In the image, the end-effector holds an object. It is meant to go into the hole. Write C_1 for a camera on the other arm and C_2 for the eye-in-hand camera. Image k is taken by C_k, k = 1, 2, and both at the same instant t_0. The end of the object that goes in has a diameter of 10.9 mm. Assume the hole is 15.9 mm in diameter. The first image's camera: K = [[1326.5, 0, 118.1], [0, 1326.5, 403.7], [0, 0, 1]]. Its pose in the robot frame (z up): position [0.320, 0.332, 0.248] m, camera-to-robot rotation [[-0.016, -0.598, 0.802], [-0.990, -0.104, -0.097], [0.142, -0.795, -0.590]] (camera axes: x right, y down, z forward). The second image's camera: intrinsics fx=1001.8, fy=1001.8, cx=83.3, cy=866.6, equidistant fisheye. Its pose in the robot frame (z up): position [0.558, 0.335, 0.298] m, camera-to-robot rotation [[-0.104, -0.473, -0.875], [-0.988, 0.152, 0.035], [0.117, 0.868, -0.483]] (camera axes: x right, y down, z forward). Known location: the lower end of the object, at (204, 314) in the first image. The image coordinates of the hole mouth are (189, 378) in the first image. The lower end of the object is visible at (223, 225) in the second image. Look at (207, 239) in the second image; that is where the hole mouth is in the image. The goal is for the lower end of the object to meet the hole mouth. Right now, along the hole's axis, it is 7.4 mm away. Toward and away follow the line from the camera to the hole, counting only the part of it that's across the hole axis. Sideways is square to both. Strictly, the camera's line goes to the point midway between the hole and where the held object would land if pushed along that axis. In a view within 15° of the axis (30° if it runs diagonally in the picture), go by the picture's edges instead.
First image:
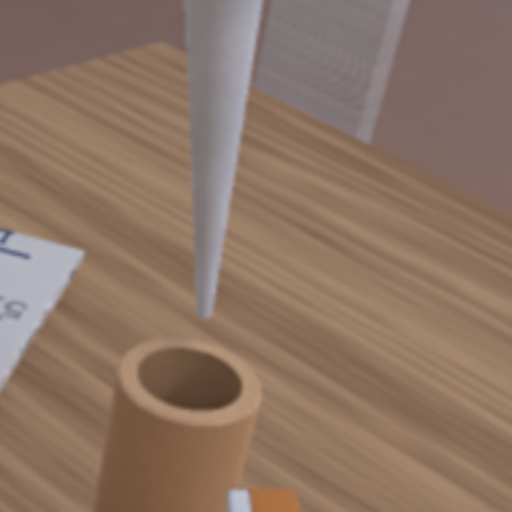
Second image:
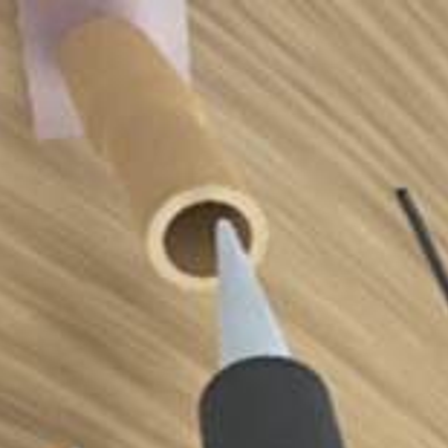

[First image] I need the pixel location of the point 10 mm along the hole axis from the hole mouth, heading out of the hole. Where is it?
(202, 322)
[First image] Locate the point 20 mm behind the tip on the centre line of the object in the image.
(211, 192)
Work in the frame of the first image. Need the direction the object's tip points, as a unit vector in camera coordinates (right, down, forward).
[-0.01, 0.80, 0.59]
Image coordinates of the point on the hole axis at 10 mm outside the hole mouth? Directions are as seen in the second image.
(220, 264)
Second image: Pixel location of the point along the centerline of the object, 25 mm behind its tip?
(240, 294)
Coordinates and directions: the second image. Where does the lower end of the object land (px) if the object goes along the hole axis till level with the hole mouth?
(213, 207)
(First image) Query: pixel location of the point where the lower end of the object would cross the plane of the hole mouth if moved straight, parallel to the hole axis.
(195, 355)
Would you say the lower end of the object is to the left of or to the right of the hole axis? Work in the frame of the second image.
Right
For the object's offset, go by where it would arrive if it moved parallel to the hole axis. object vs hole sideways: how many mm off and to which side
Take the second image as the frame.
4 mm, right
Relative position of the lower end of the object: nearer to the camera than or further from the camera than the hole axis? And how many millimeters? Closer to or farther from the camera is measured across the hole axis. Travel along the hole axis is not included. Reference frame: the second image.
5 mm nearer
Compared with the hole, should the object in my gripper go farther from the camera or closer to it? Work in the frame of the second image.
It should go farther from the camera.
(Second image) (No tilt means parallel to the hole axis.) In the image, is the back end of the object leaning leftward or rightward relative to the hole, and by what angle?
Leftward, 7°
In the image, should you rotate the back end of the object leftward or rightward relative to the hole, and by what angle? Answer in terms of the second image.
Rightward, 7°
